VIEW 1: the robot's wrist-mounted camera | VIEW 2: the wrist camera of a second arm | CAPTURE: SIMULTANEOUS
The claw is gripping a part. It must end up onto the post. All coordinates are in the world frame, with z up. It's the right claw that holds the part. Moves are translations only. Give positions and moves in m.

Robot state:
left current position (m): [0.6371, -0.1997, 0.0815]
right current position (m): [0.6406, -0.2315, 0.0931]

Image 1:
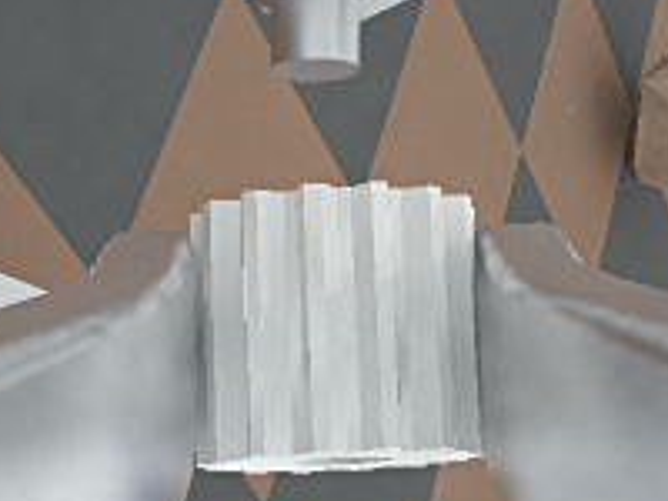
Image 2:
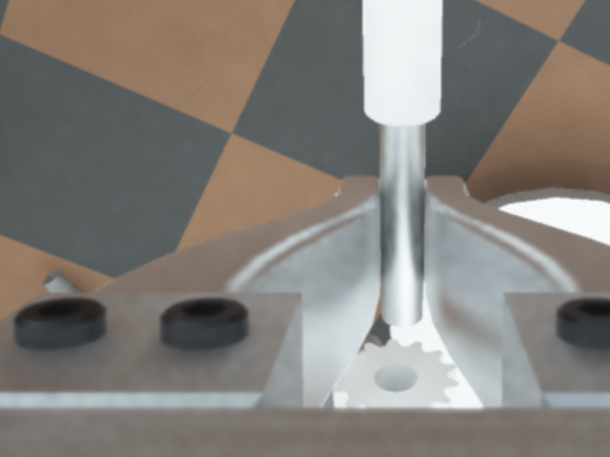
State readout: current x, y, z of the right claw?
[0.6406, -0.2315, 0.0931]
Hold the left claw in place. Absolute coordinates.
[0.6371, -0.1997, 0.0815]
